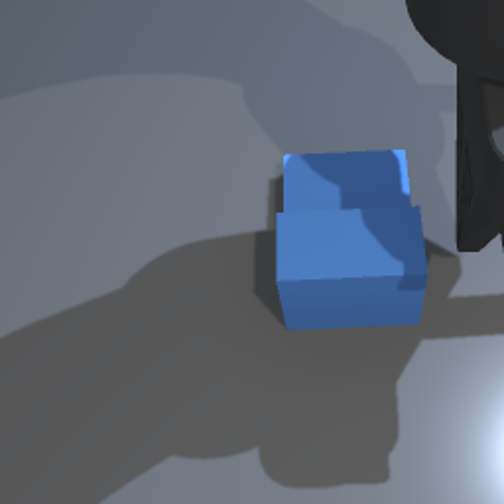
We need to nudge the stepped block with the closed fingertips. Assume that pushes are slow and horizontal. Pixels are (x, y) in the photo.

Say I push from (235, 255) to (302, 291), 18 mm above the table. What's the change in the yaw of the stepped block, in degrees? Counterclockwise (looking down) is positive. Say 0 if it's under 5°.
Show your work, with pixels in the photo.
In the photo, it goes mostly right.
The center of mass is at (349, 244).
The push's line passes below the center of mass.
Pushing right, below the center of mass, turns it counterclockwise.
Answer: 16
